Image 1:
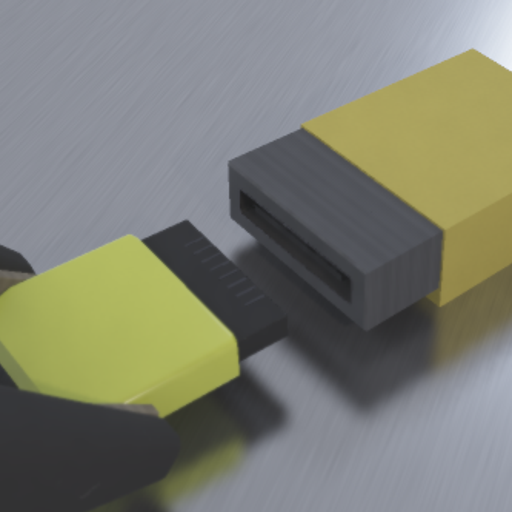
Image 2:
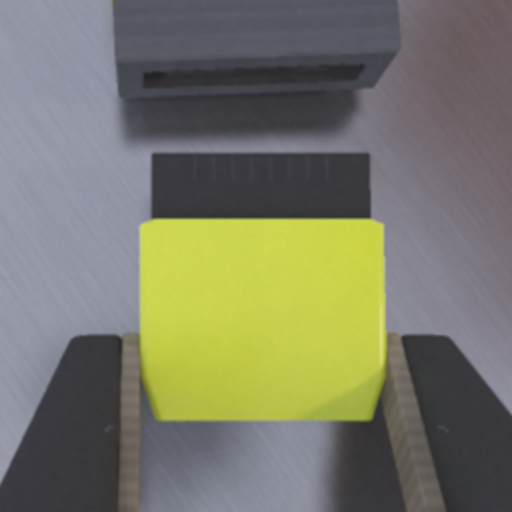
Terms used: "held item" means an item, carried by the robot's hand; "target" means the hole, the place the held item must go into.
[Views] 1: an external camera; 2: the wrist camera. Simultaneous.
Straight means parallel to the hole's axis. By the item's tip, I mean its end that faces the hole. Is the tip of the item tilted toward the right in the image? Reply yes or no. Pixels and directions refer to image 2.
yes

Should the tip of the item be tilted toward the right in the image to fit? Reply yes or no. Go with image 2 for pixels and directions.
no

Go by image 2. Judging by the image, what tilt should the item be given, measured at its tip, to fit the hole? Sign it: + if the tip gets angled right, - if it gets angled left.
-3°
